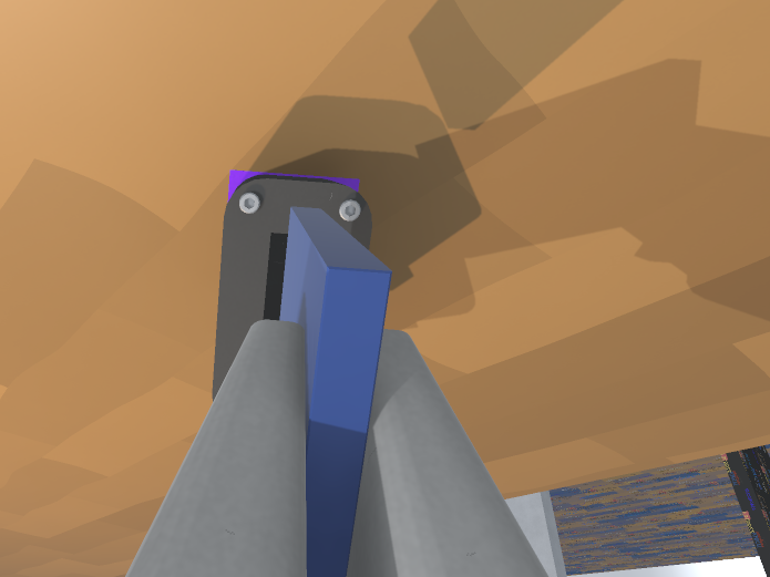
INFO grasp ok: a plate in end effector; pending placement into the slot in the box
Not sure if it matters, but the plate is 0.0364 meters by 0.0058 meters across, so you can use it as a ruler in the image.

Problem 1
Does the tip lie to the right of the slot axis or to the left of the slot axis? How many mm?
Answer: Right, 3.1 mm

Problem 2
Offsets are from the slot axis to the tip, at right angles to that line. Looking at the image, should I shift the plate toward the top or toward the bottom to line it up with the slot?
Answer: Shift it toward the bottom of the image.

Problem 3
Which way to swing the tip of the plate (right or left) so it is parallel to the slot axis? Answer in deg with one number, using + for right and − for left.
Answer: 0

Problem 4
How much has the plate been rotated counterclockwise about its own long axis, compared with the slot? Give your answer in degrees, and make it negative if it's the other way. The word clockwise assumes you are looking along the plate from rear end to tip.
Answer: 0

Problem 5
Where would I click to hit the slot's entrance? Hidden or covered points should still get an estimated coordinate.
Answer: x=276, y=312

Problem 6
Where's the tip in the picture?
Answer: x=296, y=299

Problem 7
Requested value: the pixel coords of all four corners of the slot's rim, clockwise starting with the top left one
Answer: x=270, y=232, x=298, y=234, x=282, y=386, x=257, y=384

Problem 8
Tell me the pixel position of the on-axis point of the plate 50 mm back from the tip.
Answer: x=320, y=396

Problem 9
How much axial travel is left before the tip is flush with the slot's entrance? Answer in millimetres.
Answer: Can't tell exactly from nearly end-on: roughly 10 to 25 mm. A look from the side would help.

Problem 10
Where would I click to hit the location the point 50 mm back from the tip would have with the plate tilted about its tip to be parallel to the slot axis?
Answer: x=321, y=396
